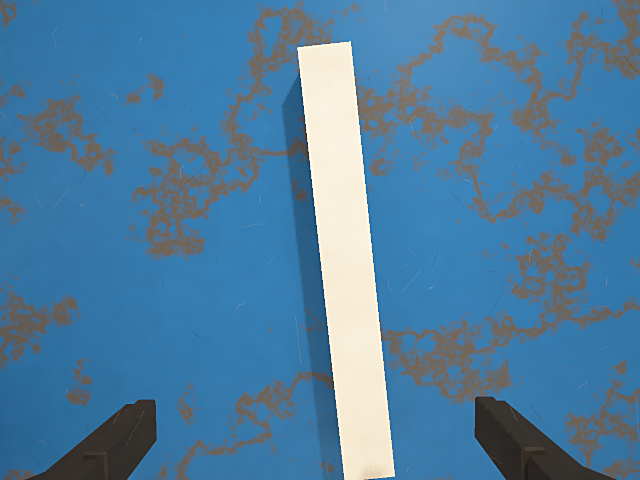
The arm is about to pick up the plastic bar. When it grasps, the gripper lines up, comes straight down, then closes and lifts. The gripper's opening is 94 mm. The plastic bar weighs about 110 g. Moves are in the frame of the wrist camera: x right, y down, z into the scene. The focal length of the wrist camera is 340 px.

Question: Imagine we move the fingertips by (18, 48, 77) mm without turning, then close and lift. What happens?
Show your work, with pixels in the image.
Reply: Open fingertips: (262, 433) and (441, 431)
Their height above the table: 12 mm
Way in: clear.
The fingers overlap it by 12 mm from their tips.
Width at the pads: 25 mm
Once gripped, the pads press on it head-on.
Weight: about 110 g
Center of mass: (345, 265), 89 mm horizontally from the middle of where it's gripped
The pads can hold that.
Answer: It's held firmly, and lifts cleanly.

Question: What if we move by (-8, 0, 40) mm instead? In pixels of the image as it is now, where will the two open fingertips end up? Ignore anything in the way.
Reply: (184, 368) and (411, 366)
